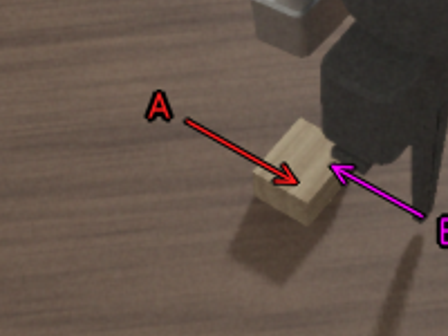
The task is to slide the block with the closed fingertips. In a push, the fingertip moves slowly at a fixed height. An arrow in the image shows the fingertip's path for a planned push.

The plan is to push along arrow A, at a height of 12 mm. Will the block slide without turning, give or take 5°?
No
